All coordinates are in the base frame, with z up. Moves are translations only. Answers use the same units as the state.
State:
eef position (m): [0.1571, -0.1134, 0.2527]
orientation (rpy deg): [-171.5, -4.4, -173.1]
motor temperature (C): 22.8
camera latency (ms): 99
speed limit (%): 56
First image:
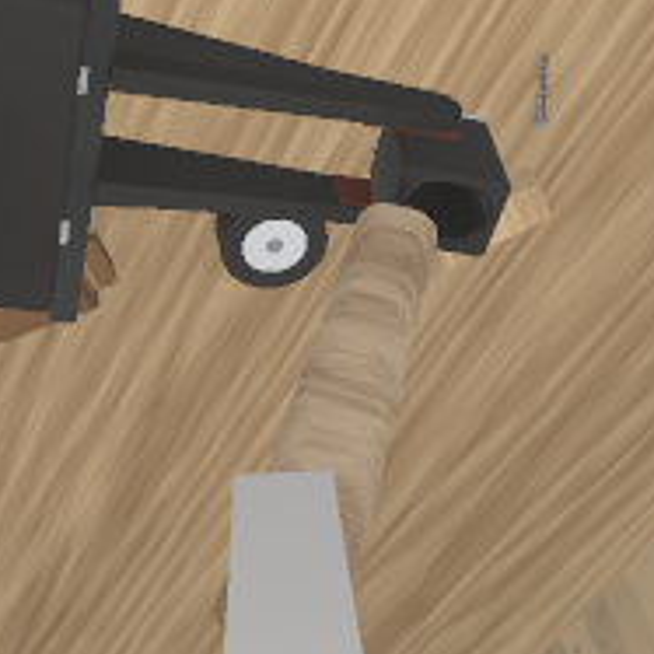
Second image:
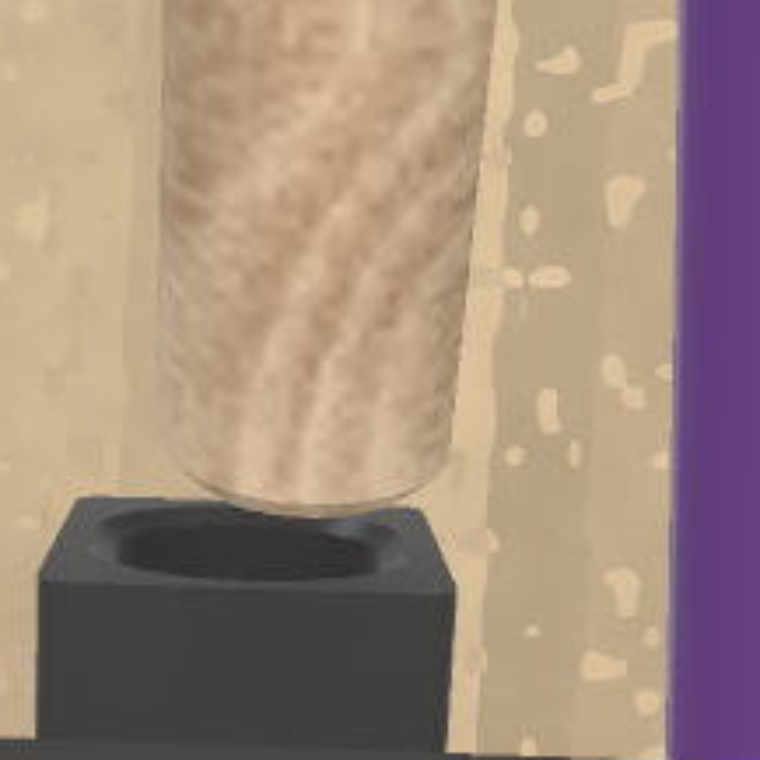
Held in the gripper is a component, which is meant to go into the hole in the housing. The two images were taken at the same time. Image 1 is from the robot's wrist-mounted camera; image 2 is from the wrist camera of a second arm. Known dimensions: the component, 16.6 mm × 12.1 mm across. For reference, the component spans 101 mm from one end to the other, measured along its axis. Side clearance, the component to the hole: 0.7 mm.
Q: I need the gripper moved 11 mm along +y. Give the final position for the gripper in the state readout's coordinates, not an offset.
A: [0.1571, -0.1024, 0.2527]
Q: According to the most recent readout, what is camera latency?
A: 99 ms
